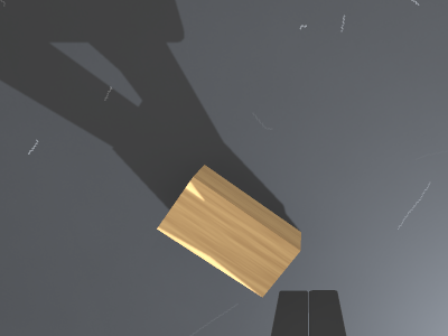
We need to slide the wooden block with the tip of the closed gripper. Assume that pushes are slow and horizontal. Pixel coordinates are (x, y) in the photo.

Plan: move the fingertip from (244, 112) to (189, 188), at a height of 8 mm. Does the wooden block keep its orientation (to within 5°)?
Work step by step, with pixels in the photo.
In the photo, it goes mostly down.
The center of mass is at (233, 230).
The push's line passes left of the center of mass.
Pushing down, left of the center of mass, turns it counterclockwise.
Answer: No
